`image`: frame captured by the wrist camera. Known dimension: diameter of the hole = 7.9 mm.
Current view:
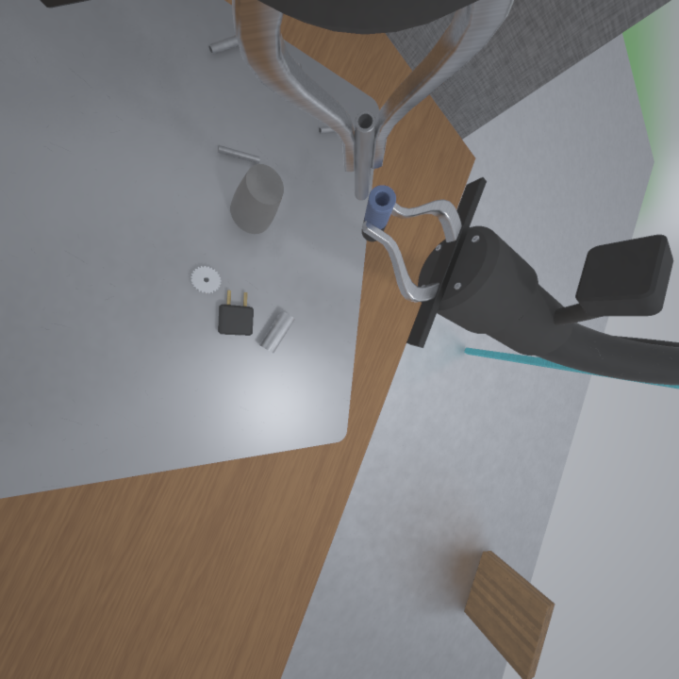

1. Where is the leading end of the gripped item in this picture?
(361, 193)
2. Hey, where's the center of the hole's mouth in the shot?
(382, 198)
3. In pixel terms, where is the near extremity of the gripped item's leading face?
(359, 200)
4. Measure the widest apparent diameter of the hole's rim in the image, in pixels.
15 px
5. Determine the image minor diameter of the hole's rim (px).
14 px
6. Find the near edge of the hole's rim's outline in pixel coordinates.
(380, 205)
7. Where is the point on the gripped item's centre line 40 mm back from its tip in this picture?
(364, 134)
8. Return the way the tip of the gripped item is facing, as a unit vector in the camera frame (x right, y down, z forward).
[0.06, -0.04, 1.00]
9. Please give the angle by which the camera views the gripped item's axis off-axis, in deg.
28.6°
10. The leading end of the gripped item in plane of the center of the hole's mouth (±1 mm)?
yes
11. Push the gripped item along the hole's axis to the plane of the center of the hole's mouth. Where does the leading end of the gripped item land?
(361, 194)
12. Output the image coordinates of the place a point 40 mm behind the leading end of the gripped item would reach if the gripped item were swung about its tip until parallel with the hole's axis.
(372, 127)
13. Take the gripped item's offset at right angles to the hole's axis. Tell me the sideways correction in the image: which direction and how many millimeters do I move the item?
Right, 11.6 mm
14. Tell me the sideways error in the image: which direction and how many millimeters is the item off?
Left, 11.6 mm
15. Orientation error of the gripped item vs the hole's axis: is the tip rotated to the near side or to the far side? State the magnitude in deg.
far side, 4.4°
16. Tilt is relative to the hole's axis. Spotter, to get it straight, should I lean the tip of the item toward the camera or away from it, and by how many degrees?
Toward the camera, 4.4°
